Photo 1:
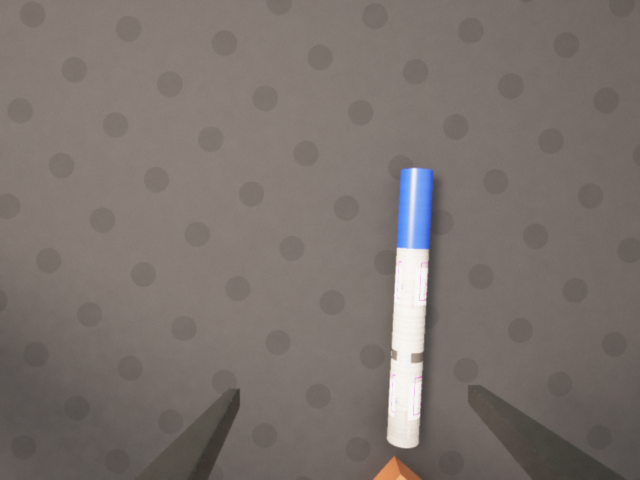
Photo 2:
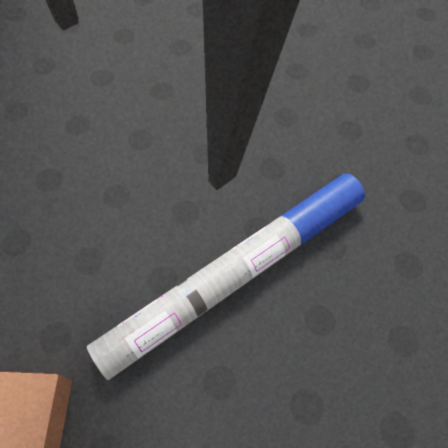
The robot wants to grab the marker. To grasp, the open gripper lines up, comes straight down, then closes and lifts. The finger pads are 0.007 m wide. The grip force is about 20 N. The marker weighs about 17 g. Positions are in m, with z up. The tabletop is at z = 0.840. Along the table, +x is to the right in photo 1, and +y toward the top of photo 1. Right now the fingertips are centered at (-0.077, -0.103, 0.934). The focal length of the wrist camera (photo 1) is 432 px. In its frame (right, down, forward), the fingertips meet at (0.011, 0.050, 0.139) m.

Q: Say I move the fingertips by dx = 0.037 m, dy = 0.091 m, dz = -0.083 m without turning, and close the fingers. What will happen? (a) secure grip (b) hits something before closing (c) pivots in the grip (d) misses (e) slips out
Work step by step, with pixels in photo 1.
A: Open fingertips: (341, 157) and (485, 154)
Their height above the table: 0.010 m
Way in: clear.
Between the pads: nothing. They close 0.003 m to the side of it.
Answer: d

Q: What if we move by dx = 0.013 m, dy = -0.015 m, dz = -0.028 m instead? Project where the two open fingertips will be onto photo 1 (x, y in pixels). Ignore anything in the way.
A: (286, 408) and (475, 405)

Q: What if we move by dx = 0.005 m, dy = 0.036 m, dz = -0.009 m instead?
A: (259, 280) and (473, 276)

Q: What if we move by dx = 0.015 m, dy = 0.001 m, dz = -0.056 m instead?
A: (295, 345) and (457, 343)

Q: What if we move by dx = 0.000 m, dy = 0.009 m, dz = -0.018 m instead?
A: (249, 351) and (450, 348)

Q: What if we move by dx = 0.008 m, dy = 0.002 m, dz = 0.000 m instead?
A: (264, 391) and (492, 387)

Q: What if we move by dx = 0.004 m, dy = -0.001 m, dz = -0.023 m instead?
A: (261, 375) and (456, 371)

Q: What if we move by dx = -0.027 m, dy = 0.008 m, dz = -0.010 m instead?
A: (166, 361) and (380, 358)
